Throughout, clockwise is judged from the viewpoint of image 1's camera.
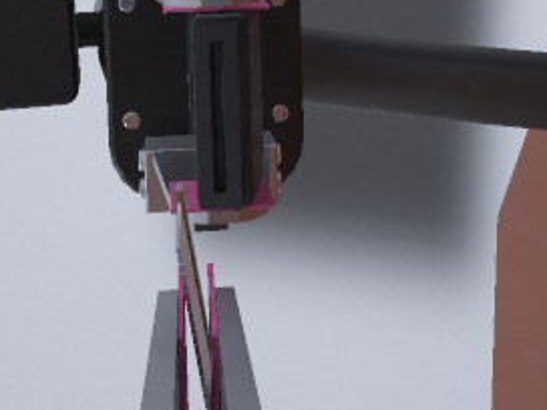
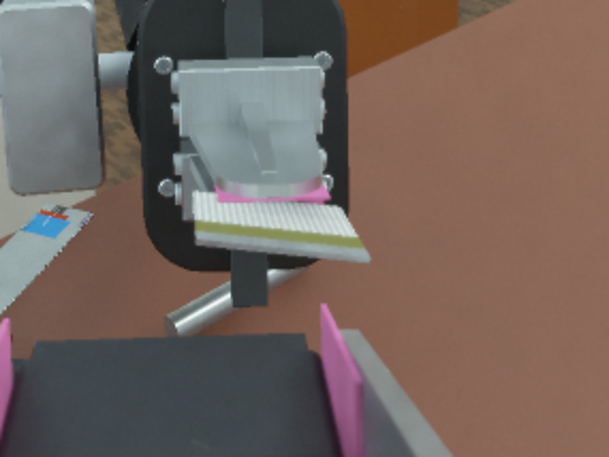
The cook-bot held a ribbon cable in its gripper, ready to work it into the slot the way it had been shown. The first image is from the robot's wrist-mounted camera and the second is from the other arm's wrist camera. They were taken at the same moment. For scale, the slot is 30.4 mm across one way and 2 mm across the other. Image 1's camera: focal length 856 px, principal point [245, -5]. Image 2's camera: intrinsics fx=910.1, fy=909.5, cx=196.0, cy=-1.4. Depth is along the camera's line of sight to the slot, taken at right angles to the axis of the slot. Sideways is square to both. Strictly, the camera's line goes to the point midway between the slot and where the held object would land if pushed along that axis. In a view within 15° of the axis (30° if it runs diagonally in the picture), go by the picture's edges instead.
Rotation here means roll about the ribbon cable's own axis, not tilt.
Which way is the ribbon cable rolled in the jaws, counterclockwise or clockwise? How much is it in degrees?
Counterclockwise, 8 degrees
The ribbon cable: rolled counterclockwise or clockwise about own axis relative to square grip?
Counterclockwise
